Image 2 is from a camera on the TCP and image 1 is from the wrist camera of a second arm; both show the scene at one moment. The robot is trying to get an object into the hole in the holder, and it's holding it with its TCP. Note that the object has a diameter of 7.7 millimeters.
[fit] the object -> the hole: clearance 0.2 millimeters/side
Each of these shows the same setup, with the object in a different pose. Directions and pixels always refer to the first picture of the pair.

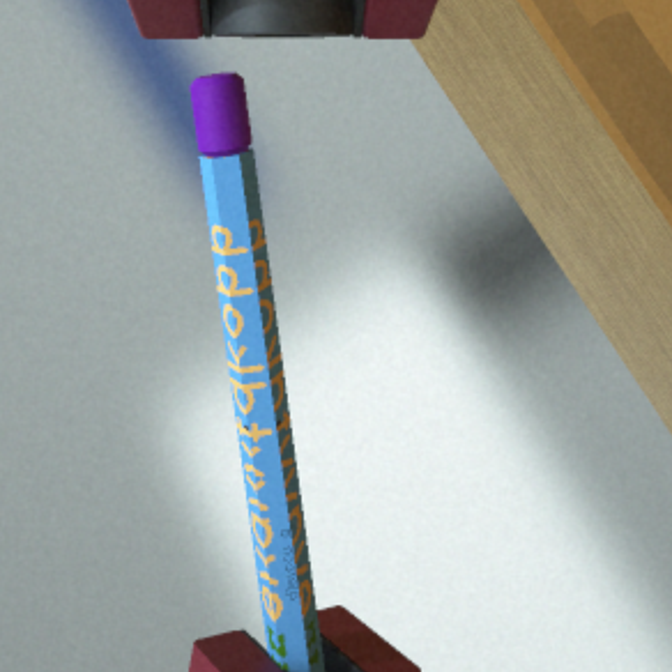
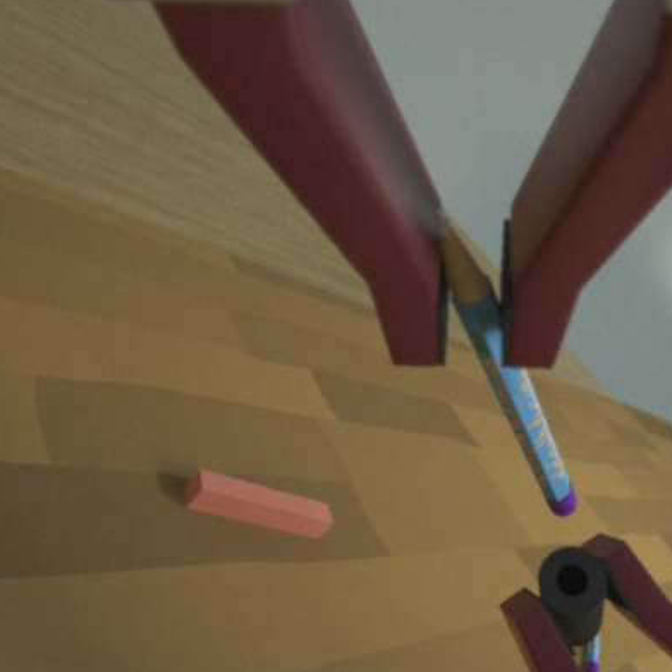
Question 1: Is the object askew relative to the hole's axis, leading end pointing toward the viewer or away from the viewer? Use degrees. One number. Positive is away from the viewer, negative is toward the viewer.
-5
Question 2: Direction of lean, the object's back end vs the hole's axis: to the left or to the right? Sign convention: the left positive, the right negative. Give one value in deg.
-8
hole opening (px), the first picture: (282, 35)
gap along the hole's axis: 5.1 mm

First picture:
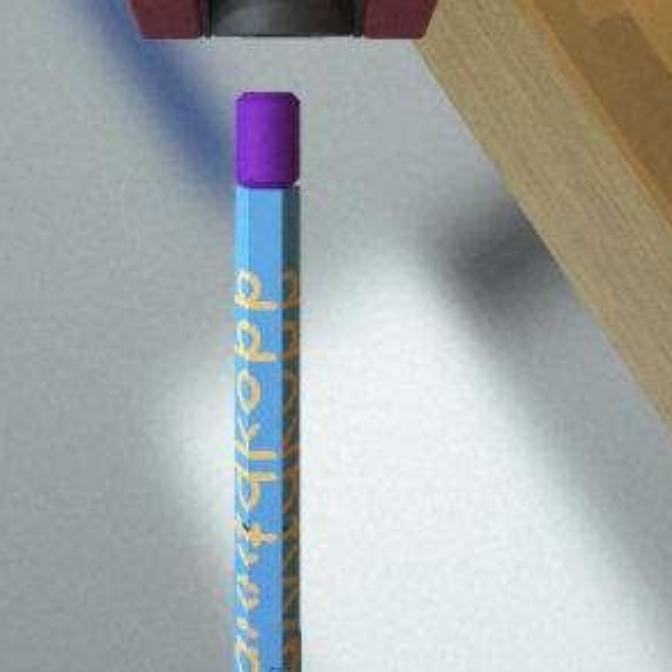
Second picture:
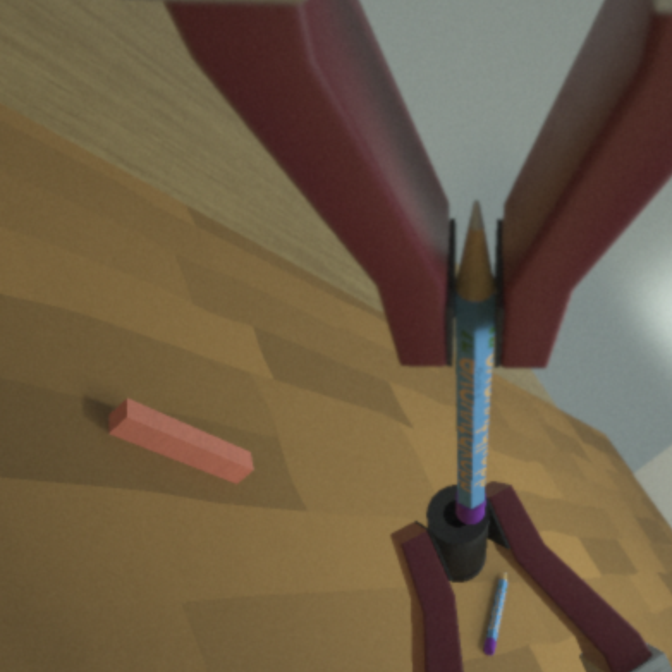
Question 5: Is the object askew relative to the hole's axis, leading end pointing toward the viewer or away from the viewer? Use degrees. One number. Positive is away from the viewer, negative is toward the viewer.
0
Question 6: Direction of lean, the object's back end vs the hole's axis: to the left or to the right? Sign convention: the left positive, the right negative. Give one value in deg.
0
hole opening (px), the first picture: (282, 35)
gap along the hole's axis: 7.0 mm

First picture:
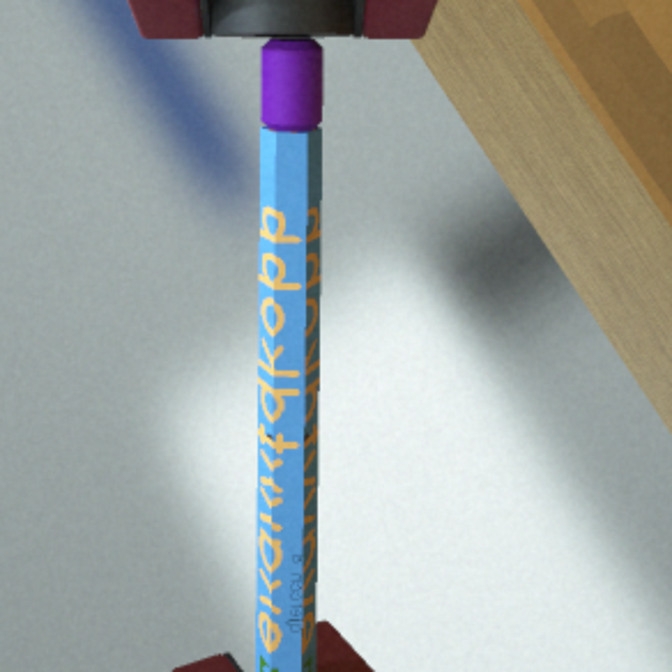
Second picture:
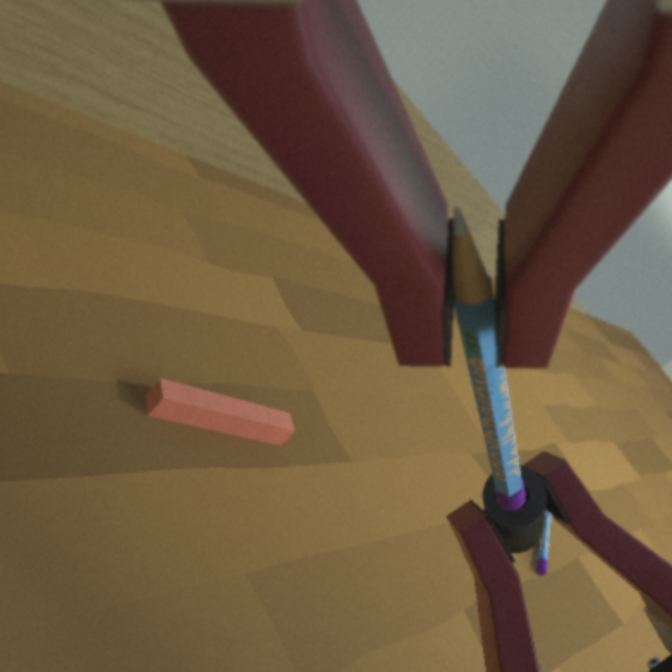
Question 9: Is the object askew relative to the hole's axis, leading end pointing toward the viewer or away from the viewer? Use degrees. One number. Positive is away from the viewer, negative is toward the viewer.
-6
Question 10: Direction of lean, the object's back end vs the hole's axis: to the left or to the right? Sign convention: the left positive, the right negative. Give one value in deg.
+1
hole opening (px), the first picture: (282, 35)
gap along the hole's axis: 0.5 mm

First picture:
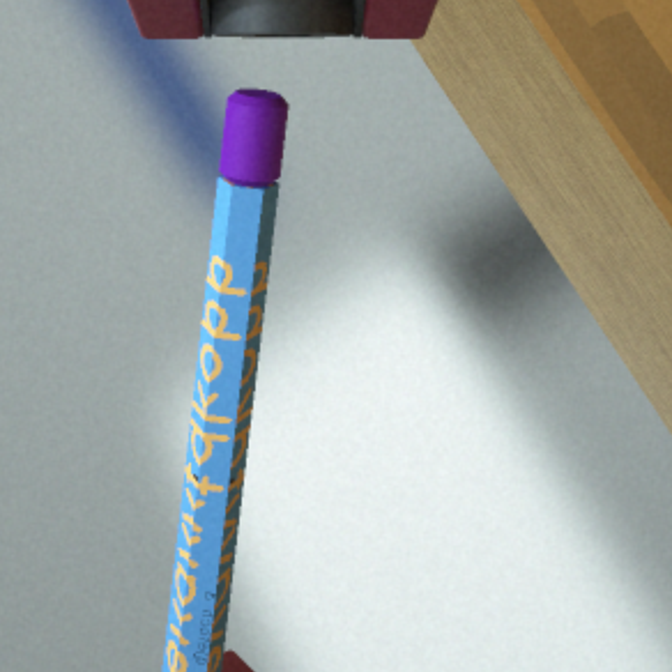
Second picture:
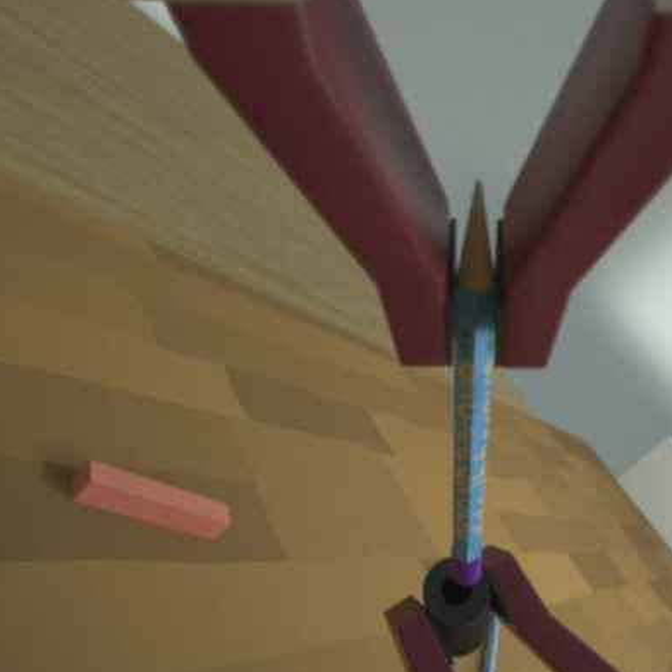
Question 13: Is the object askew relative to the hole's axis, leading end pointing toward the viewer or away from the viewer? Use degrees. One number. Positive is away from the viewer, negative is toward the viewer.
-9
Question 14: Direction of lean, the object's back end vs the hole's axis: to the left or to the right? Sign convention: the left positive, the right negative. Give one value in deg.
+7
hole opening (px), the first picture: (282, 35)
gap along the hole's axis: 7.2 mm

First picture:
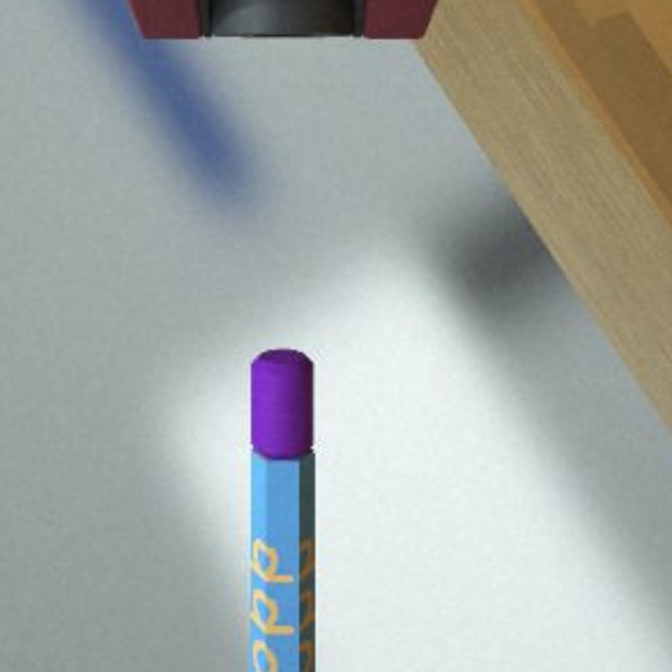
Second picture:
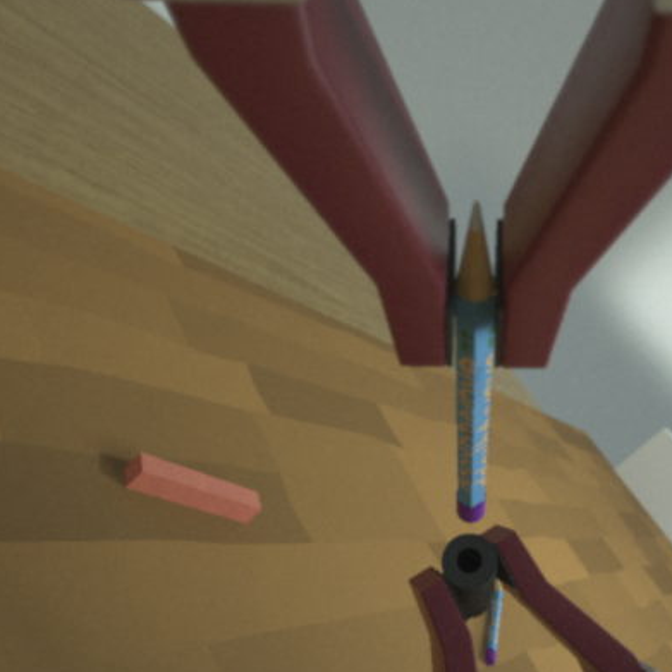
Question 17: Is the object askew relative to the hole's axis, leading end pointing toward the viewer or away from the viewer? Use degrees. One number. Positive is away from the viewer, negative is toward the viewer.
0
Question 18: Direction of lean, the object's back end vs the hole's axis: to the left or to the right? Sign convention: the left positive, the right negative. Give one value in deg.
0
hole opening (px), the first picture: (282, 35)
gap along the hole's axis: 39.0 mm
